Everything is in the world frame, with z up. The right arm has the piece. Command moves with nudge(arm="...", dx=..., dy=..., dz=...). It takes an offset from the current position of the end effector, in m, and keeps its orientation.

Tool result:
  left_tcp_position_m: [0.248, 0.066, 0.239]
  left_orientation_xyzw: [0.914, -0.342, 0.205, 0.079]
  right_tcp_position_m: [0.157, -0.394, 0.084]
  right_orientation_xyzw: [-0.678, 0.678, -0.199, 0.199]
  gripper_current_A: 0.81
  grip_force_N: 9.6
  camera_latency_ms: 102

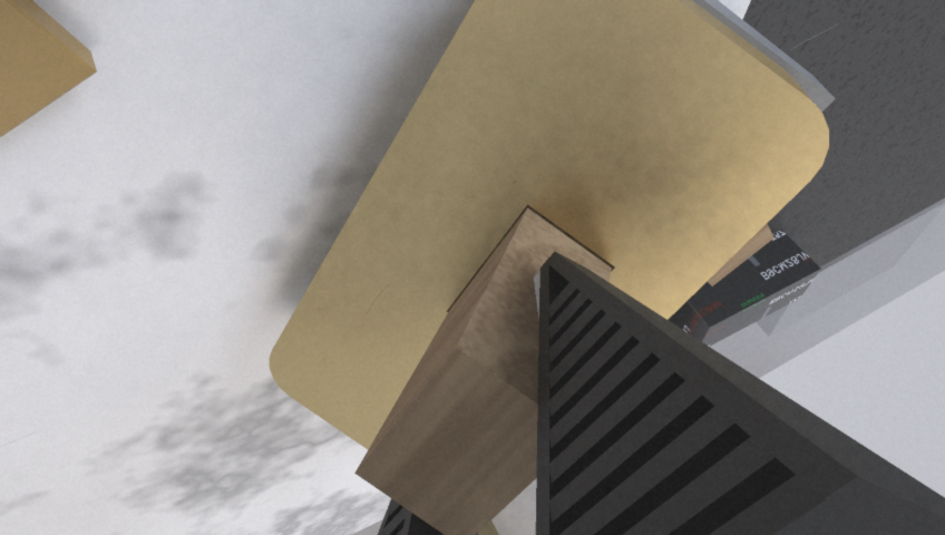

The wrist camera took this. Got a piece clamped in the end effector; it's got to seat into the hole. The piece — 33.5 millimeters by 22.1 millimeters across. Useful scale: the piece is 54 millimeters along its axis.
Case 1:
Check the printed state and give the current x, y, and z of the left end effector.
[0.248, 0.066, 0.239]
